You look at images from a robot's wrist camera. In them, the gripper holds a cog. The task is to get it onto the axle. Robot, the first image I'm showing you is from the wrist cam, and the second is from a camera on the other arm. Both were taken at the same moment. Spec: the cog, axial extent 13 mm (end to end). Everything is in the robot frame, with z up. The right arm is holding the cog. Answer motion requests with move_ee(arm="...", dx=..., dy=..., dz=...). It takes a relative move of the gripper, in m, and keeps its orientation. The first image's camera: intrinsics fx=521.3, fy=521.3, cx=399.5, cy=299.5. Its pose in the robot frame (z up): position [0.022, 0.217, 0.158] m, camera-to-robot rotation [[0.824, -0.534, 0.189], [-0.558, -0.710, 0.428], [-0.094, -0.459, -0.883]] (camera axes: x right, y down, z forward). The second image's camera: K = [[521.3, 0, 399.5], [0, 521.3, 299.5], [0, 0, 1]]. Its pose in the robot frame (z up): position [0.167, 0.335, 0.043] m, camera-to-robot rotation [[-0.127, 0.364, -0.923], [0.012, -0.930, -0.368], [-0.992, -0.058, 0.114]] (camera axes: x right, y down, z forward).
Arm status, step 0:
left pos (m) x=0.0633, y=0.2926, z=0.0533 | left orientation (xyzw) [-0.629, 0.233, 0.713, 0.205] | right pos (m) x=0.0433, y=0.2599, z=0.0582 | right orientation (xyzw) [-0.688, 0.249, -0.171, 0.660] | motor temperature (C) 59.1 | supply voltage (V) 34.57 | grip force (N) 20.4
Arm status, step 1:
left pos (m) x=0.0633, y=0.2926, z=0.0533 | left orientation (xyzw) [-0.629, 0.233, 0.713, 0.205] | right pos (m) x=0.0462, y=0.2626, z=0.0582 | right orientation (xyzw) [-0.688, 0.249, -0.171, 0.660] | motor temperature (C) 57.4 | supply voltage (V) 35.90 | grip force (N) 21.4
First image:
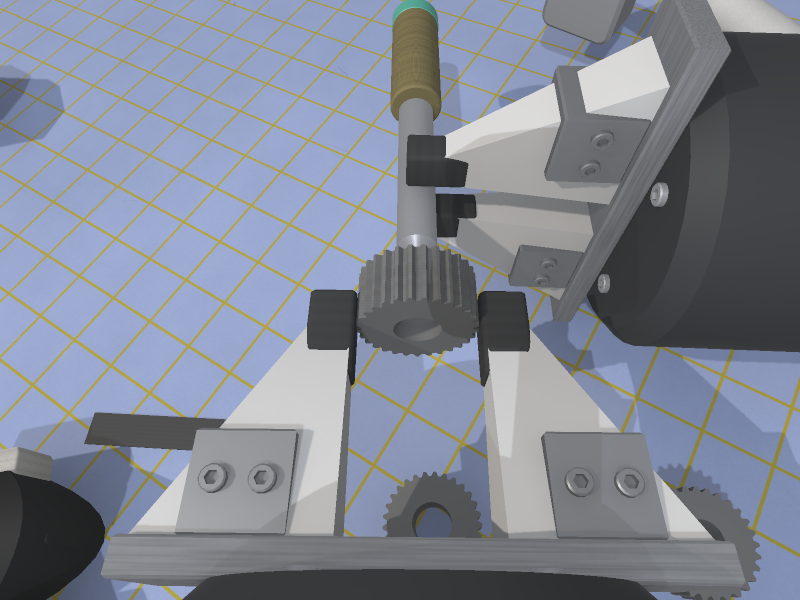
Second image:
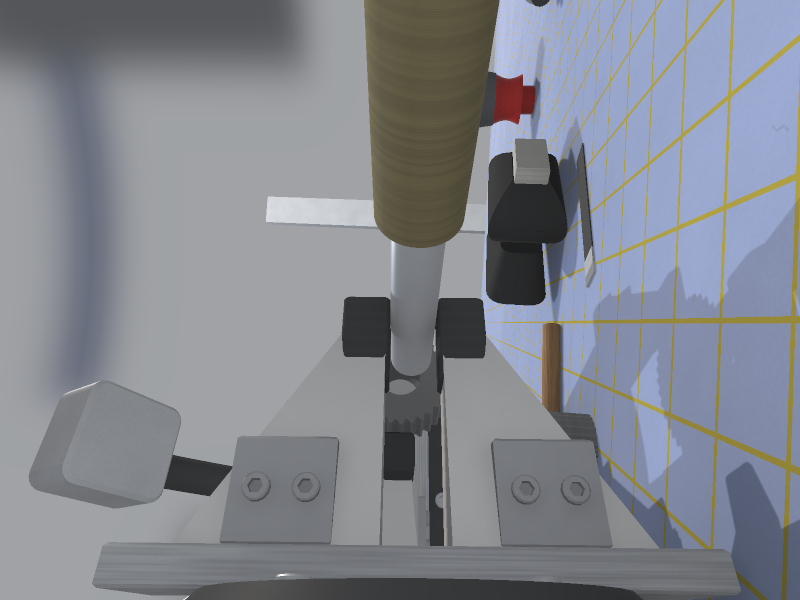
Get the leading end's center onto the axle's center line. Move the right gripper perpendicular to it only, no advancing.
move_ee(arm="right", dx=-0.0002, dy=-0.0001, dz=-0.0024)
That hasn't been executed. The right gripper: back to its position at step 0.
move_ee(arm="right", dx=-0.0029, dy=-0.0027, dz=0.0000)
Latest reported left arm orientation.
[-0.629, 0.233, 0.713, 0.205]
